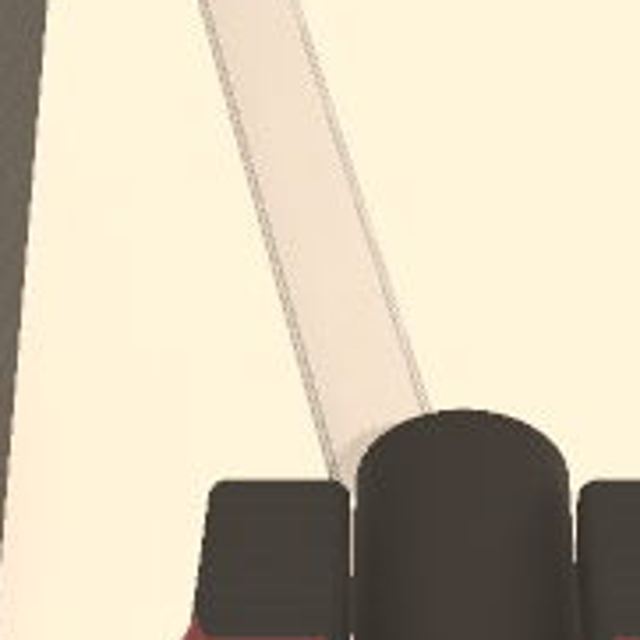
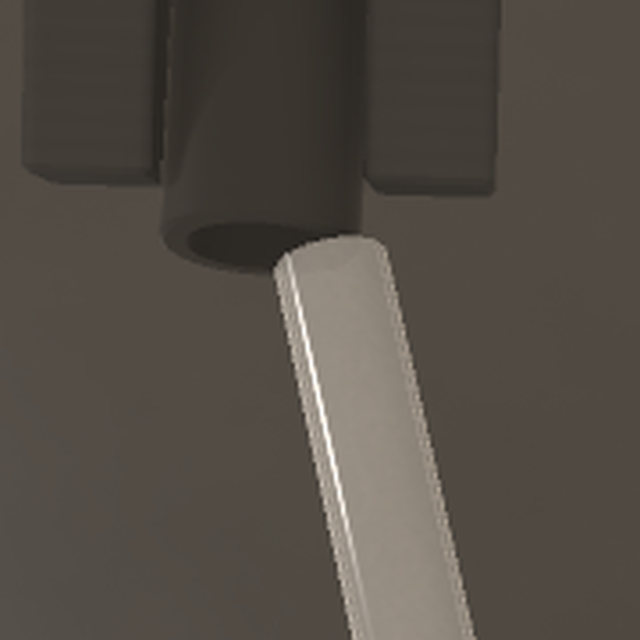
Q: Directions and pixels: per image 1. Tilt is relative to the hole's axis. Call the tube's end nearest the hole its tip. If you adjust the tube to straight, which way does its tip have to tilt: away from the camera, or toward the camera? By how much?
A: Toward the camera, 5 degrees
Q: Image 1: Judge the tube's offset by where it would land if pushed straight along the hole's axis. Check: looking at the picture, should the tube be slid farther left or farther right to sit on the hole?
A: Farther right
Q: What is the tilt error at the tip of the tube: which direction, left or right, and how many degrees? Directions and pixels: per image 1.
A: Right, 14°
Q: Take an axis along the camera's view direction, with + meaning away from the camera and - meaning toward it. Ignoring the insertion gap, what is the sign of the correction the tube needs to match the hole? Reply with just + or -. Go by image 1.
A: +
